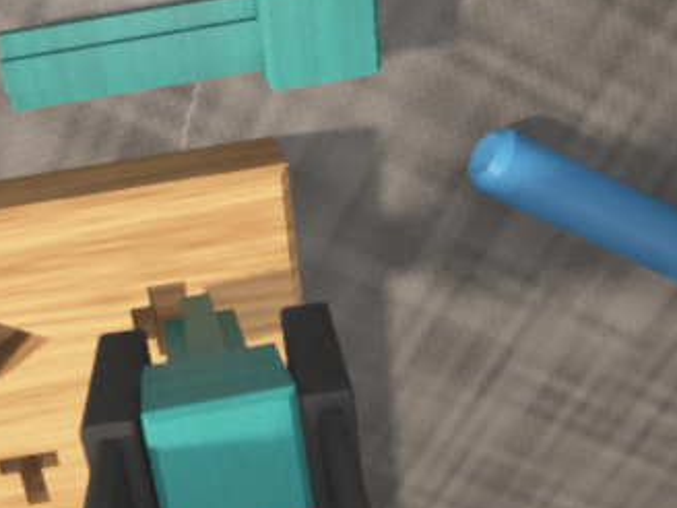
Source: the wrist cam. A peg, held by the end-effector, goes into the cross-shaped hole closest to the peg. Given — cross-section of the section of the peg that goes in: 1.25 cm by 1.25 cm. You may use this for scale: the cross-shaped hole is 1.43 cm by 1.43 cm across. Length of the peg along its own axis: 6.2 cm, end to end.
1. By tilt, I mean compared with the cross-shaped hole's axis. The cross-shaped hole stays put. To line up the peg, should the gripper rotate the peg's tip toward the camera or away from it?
Rotate the tip 11° toward the camera.
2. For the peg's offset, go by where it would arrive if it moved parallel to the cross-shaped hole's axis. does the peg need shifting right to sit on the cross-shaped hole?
no
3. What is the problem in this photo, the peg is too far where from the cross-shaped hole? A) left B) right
B
